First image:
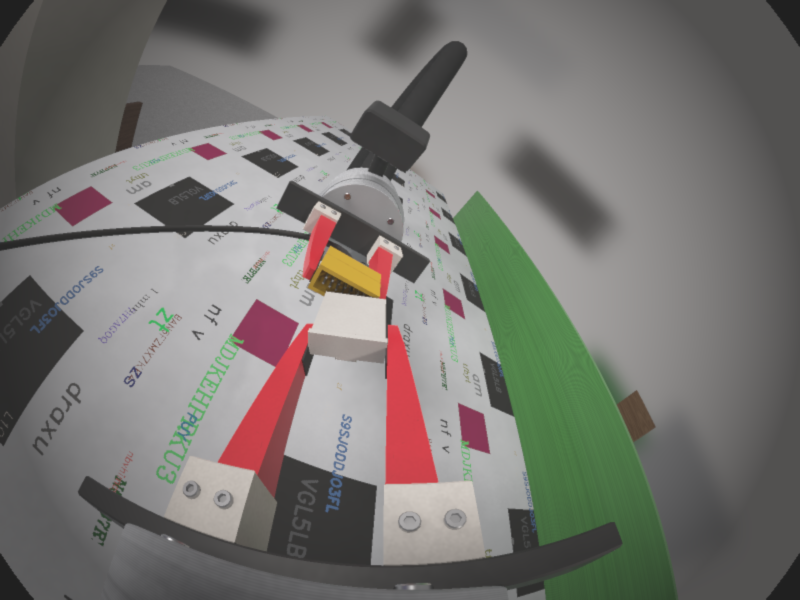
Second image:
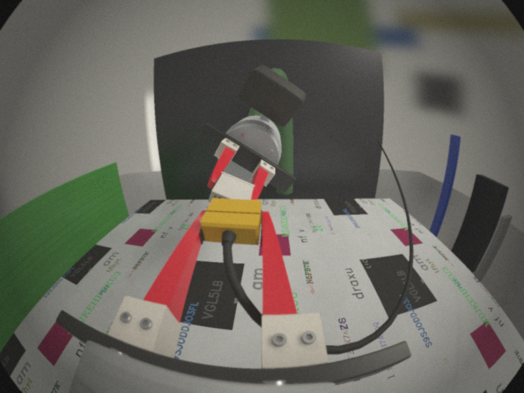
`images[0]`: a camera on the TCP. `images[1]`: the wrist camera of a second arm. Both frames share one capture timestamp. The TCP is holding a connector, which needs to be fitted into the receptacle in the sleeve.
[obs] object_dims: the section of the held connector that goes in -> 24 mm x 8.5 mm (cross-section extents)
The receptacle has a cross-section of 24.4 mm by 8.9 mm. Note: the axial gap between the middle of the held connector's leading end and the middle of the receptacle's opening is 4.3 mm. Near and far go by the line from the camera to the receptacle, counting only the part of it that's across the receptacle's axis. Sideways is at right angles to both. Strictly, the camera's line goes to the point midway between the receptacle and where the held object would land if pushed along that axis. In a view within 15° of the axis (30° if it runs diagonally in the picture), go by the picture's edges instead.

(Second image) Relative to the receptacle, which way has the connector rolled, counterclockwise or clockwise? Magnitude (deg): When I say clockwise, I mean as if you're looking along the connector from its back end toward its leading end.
counterclockwise, 24 degrees

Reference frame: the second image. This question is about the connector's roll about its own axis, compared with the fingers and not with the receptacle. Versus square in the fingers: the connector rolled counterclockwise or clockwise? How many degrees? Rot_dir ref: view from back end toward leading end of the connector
clockwise, 8 degrees

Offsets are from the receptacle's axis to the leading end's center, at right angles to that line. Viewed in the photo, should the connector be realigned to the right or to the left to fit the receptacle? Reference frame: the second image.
Right

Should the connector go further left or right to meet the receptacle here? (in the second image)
right

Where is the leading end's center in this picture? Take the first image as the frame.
[354, 304]

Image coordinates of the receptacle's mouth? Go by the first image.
[343, 292]

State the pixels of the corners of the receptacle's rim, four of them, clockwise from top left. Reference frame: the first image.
[322, 269], [373, 298], [363, 313], [312, 286]

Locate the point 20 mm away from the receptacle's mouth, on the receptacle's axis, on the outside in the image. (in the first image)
[335, 318]

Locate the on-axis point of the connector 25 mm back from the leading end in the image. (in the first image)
[347, 341]

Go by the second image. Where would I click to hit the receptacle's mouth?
[237, 208]

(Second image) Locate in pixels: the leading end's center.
[228, 204]

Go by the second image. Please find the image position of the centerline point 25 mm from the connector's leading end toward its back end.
[235, 185]

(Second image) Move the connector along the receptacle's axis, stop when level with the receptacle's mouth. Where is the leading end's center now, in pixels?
[226, 208]

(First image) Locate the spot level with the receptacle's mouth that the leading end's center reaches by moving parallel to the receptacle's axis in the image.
[356, 299]

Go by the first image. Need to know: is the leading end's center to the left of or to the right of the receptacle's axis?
right

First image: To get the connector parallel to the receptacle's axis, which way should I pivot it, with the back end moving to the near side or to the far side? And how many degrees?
0 degrees
